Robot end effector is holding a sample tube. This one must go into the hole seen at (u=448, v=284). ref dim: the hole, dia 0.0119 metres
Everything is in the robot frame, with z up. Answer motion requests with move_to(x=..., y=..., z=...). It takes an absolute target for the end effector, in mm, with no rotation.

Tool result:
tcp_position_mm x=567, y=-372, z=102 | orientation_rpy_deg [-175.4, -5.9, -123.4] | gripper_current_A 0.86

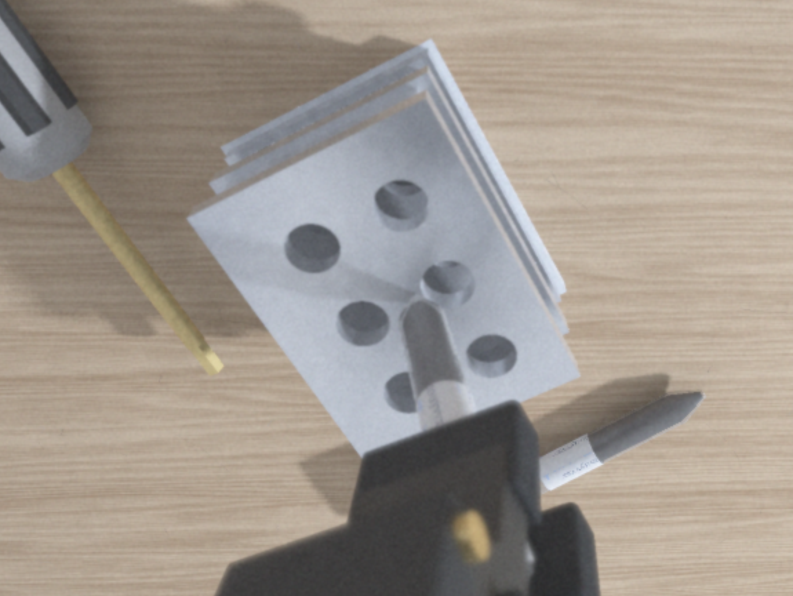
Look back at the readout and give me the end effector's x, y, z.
x=567, y=-372, z=102
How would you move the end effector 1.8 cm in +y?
move_to(x=567, y=-354, z=102)
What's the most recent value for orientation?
[-175.4, -5.9, -123.4]
